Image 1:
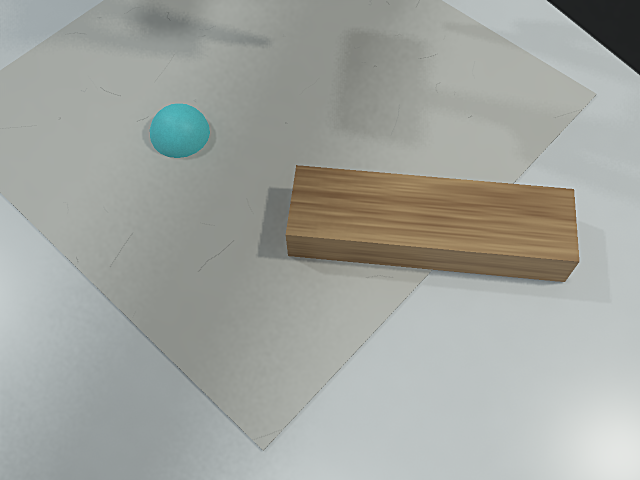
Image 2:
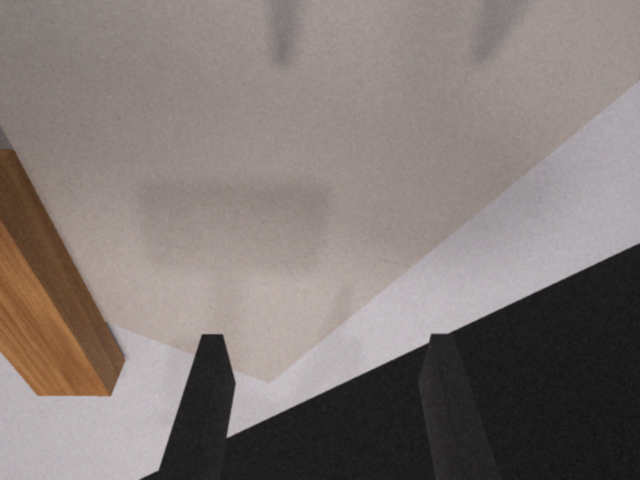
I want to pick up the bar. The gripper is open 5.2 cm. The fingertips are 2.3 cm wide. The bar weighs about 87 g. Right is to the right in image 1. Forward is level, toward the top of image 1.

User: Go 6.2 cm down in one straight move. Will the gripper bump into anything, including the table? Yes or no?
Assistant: No
